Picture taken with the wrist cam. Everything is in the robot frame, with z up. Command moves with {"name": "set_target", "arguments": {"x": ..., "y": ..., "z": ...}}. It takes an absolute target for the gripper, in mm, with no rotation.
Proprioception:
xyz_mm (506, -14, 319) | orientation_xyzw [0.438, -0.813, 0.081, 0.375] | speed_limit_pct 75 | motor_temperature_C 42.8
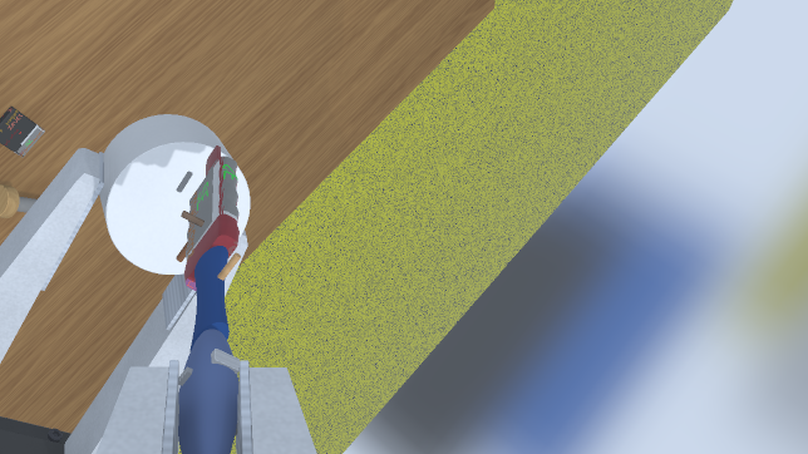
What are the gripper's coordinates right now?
(506, -14, 319)
